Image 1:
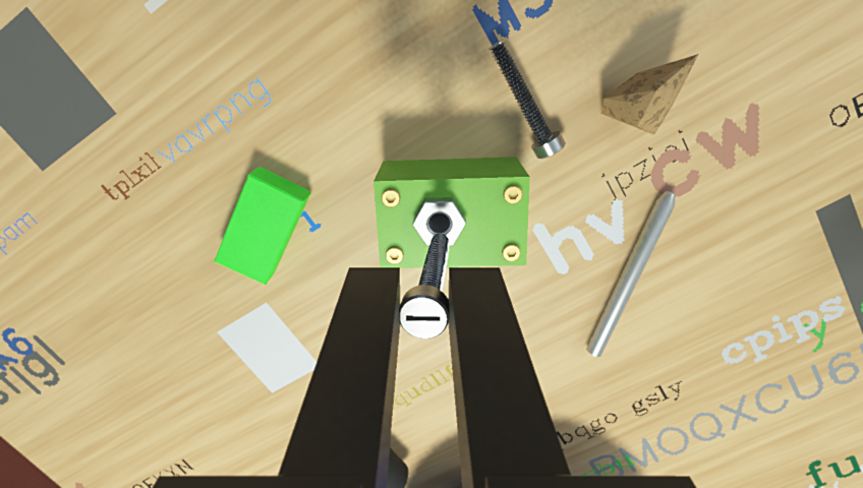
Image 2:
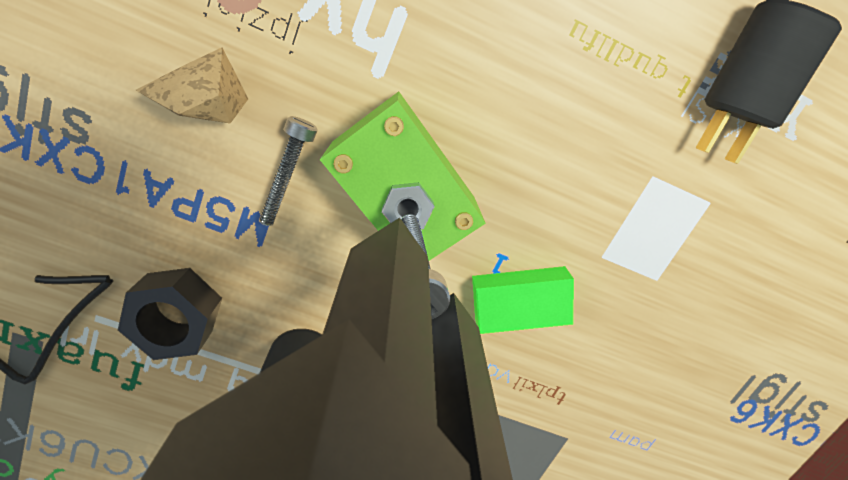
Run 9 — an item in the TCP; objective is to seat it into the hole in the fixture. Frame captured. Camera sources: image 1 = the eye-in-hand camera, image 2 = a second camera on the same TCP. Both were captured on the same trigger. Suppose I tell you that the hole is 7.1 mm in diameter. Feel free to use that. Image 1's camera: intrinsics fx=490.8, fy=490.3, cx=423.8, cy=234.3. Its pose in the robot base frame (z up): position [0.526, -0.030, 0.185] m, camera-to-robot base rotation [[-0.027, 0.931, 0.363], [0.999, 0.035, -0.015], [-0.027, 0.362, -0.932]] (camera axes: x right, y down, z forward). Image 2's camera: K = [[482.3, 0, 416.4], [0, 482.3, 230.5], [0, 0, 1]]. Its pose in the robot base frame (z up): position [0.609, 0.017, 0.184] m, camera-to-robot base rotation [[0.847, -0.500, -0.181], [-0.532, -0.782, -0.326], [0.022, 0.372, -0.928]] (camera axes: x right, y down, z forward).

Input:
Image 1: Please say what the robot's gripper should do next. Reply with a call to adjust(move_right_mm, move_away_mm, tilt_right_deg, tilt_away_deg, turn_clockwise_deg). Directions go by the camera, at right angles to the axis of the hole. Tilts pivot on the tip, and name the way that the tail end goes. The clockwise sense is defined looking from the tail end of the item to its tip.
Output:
adjust(-0.2, -0.6, 5, -1, 0)
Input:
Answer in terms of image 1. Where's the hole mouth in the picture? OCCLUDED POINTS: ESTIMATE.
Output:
[439, 224]
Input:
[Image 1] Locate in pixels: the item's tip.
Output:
[440, 241]
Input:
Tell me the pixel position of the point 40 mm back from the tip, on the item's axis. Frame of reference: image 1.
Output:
[424, 311]
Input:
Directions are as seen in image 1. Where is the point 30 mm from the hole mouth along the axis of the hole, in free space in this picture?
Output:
[439, 262]
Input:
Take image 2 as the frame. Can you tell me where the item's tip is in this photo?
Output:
[409, 222]
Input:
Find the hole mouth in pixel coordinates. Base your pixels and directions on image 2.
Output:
[408, 209]
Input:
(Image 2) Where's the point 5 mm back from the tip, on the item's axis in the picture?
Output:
[410, 229]
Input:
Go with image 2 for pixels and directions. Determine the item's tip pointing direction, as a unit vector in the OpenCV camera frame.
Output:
[-0.10, -0.43, 0.90]
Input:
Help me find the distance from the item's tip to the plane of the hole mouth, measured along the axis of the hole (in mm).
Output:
13.4 mm
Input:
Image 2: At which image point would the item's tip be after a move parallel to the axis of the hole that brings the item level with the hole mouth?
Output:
[409, 208]
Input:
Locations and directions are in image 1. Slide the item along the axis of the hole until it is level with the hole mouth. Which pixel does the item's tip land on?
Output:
[440, 226]
